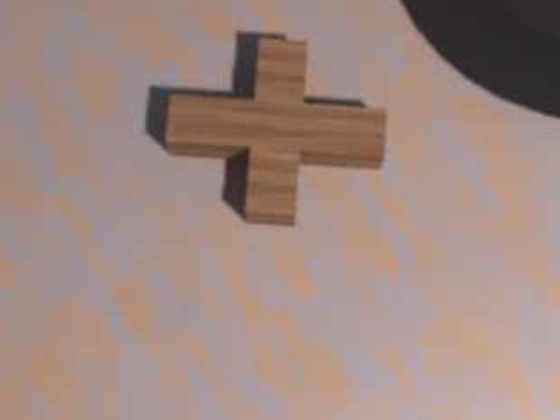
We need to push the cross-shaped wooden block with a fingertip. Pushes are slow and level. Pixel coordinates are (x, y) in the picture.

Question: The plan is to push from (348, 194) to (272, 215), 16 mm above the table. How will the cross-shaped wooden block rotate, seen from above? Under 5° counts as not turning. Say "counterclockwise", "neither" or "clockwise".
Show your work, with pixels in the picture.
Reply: In the picture, it goes mostly left.
The center of mass is at (277, 132).
The push's line passes below the center of mass.
Pushing left, below the center of mass, turns it clockwise.
Answer: clockwise
